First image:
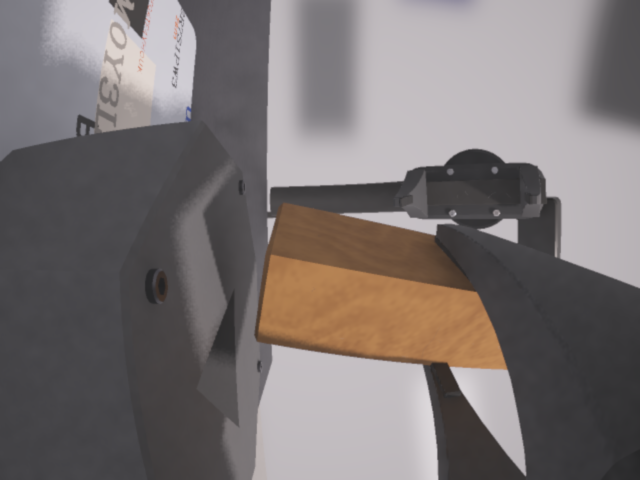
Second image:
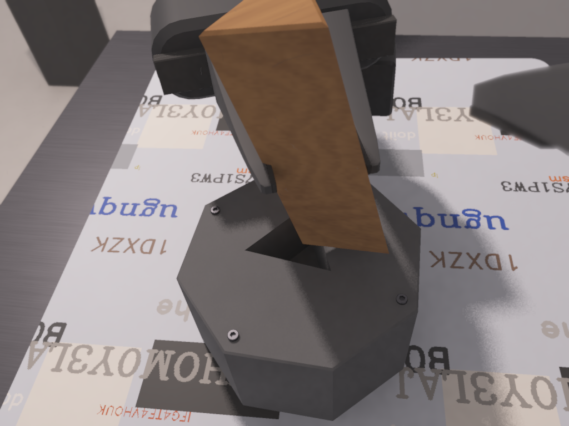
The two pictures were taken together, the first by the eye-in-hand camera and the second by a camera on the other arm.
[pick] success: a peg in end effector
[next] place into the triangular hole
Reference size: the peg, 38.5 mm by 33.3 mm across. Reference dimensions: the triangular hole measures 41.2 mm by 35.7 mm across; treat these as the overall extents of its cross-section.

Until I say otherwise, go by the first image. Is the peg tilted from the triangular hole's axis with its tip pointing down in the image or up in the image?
up
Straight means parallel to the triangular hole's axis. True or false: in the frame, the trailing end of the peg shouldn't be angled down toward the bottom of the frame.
True
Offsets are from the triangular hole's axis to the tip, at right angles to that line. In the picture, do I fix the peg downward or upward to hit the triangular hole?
Fix it downward in the picture.
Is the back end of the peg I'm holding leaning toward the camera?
No.
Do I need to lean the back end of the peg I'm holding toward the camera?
Yes.
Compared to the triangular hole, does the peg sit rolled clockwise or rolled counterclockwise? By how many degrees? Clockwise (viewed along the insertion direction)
0°
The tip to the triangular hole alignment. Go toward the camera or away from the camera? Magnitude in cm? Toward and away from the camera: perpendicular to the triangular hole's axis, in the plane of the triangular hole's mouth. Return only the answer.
0.6 cm away
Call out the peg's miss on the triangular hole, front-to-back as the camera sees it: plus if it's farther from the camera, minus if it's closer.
-6 mm
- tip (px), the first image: (265, 266)
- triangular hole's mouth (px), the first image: (225, 367)
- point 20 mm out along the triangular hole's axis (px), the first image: (305, 368)
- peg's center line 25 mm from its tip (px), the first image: (367, 285)
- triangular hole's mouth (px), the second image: (295, 240)
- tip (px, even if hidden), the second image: (350, 228)
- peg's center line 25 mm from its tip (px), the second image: (338, 194)
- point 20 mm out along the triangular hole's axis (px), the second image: (292, 212)
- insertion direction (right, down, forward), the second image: [0.07, 0.65, 0.76]
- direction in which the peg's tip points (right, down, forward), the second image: [0.29, 0.58, 0.76]
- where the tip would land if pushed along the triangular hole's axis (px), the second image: (350, 243)
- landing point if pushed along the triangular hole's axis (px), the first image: (219, 266)
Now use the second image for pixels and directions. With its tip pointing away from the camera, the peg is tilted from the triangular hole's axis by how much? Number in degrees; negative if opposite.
+3
